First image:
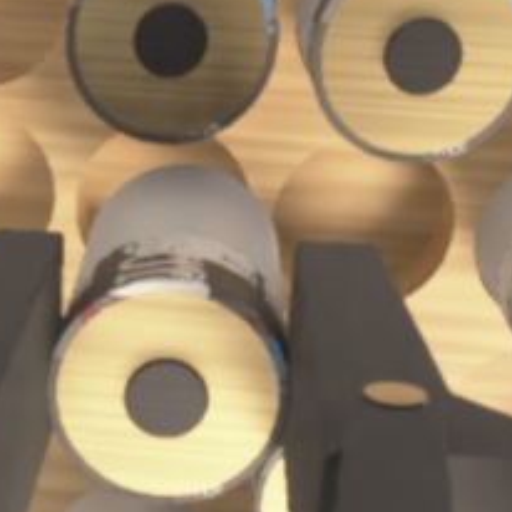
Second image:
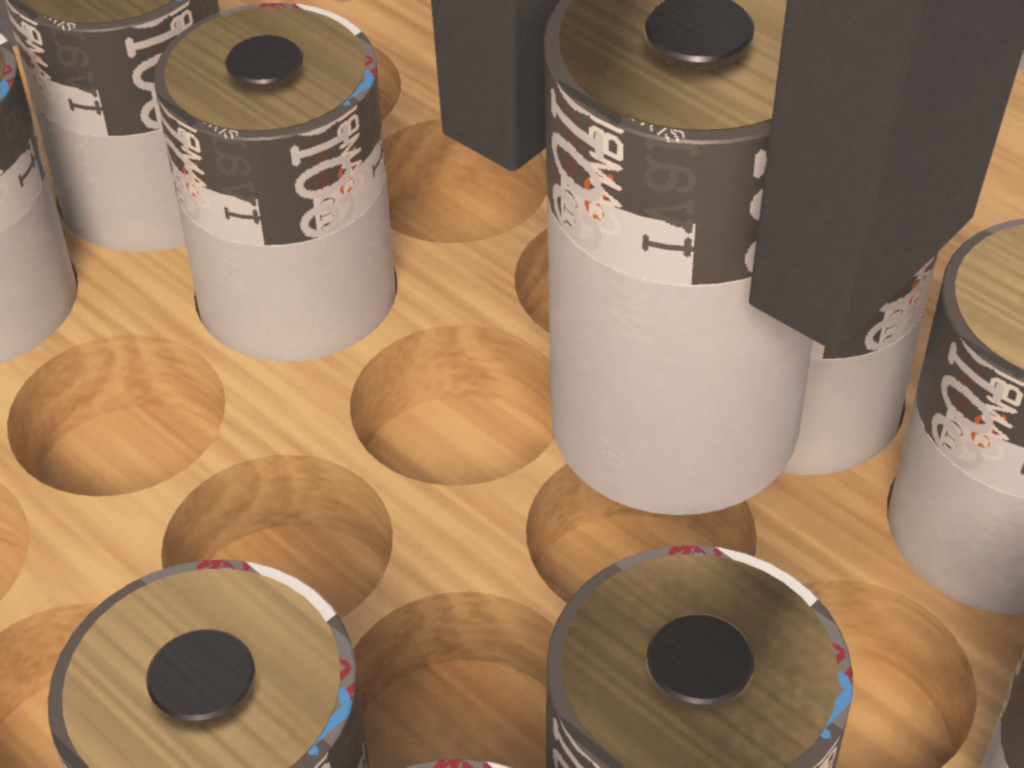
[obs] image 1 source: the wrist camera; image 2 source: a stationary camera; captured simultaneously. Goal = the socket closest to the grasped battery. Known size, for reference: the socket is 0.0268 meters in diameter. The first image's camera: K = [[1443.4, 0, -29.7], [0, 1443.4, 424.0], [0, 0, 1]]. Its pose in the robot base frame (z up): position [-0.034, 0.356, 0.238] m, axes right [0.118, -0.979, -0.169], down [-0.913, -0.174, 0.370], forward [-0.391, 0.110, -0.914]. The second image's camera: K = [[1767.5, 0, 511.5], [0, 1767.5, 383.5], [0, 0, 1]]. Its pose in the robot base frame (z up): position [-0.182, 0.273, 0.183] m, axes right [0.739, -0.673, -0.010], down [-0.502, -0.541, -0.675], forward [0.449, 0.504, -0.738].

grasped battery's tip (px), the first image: (181, 256)
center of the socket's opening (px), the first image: (162, 209)
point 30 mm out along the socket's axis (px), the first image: (151, 262)
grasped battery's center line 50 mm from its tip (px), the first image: (166, 396)
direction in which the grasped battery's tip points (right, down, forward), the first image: [0.16, -0.40, 0.90]
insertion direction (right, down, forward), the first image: [0.17, -0.37, 0.91]
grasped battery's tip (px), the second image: (674, 417)
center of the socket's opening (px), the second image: (641, 531)
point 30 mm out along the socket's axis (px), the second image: (653, 354)
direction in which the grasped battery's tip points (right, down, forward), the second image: [0.03, 0.65, 0.76]
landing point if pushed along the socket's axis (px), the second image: (662, 552)
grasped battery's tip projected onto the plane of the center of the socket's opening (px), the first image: (186, 215)
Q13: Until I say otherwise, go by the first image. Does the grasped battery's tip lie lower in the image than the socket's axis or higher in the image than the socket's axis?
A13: lower
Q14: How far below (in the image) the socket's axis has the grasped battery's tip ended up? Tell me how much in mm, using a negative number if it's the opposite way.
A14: 1
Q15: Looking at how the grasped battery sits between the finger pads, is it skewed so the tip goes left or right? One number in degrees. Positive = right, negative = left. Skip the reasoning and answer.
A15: -0.3
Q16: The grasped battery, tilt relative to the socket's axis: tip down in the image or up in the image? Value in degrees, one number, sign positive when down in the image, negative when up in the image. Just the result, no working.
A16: -2.1
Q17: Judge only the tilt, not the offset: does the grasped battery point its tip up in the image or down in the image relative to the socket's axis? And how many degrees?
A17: up, 2.1°
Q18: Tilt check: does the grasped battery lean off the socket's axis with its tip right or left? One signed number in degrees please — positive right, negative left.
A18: -0.3
